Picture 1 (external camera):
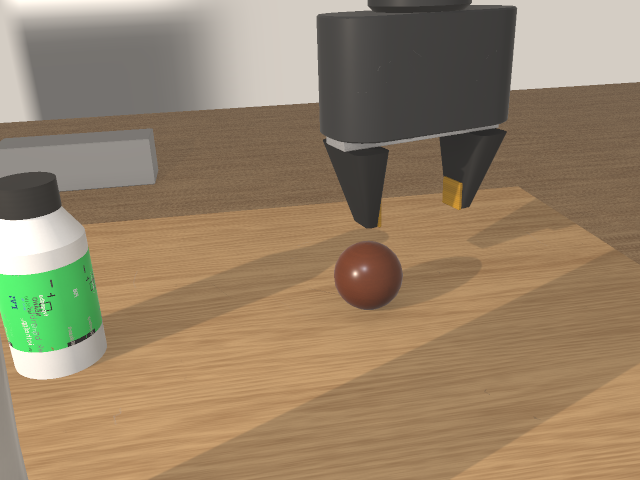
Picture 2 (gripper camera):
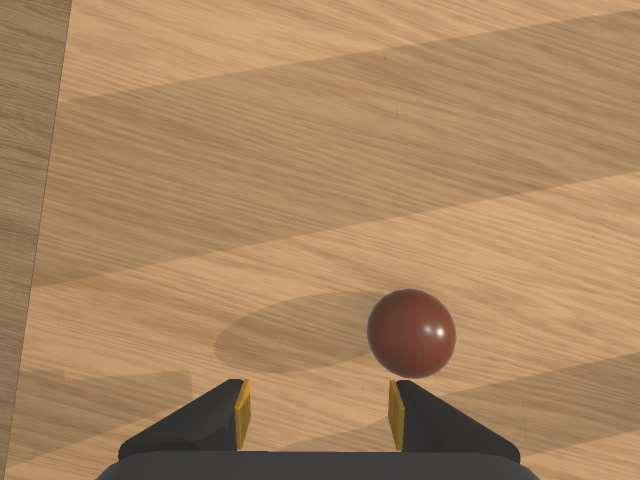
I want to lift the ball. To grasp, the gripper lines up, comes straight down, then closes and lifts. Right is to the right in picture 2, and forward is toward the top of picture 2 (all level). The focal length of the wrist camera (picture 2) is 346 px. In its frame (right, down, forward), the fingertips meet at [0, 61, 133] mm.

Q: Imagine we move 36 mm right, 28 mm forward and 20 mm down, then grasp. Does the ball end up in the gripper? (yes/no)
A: yes

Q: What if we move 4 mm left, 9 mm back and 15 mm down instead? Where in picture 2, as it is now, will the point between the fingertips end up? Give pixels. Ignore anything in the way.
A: [309, 395]

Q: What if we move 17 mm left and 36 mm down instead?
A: [283, 351]

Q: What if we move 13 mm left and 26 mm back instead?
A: [287, 456]

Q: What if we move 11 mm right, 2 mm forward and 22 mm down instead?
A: [344, 363]
